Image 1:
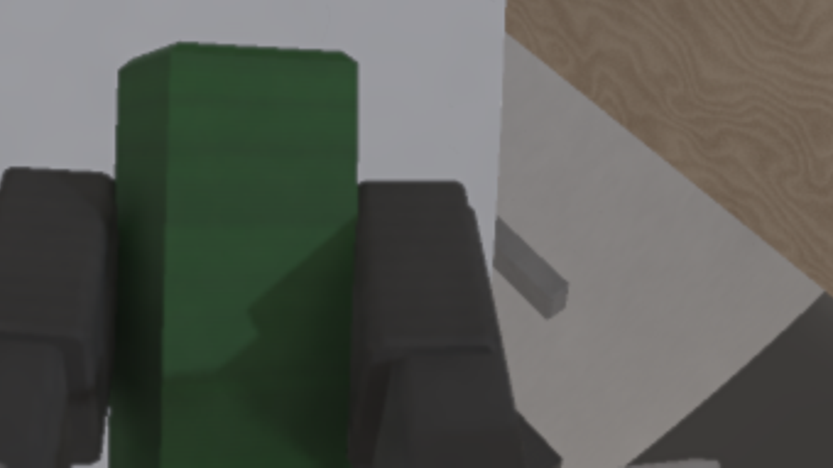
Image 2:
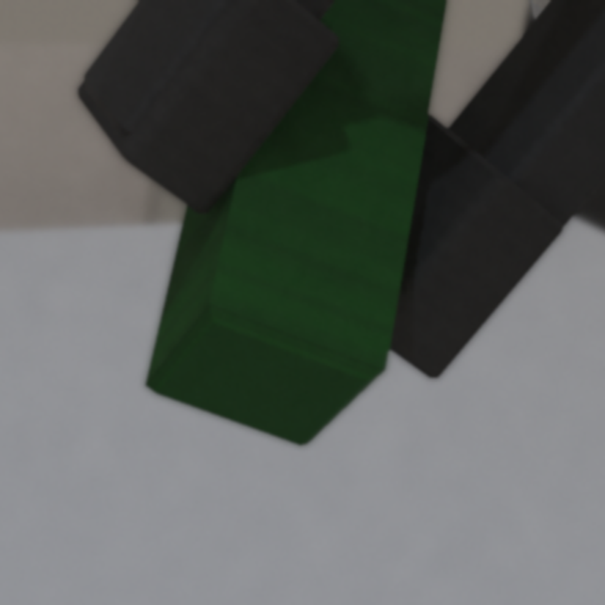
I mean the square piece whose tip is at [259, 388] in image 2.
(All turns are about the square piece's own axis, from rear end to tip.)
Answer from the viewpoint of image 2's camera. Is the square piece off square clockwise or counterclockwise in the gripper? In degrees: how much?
20° counterclockwise
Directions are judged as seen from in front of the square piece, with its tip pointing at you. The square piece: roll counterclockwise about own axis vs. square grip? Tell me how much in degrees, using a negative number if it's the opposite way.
20
